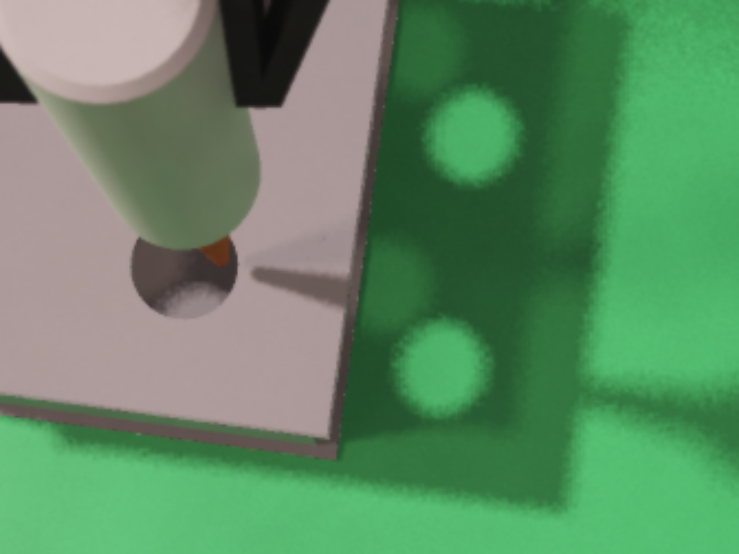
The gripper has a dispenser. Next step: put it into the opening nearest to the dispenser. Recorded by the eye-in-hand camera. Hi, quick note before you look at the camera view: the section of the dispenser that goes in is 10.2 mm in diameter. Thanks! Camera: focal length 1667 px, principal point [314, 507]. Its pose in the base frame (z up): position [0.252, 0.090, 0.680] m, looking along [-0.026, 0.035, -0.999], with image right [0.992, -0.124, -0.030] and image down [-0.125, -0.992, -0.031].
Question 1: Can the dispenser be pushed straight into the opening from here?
Not yet. Move the dispenser 6 mm left. Then push it straight in.
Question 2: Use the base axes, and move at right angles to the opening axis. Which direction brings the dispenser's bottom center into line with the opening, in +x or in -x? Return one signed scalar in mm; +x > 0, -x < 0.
-6
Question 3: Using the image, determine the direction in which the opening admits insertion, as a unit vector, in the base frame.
[0.00, 0.00, -1.00]
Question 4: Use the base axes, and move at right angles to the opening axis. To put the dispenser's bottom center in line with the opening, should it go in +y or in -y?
+y
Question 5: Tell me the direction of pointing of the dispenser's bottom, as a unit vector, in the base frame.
[-0.01, 0.00, -1.00]
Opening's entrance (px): [184, 265]
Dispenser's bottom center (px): [221, 258]
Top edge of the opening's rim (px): [184, 211]
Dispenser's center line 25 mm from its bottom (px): [204, 221]
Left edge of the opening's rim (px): [130, 265]
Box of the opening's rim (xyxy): [130, 211, 238, 319]
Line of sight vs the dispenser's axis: 11°
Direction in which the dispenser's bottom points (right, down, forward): [0.02, 0.03, 1.00]
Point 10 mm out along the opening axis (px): [175, 252]
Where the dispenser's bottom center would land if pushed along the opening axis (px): [225, 266]
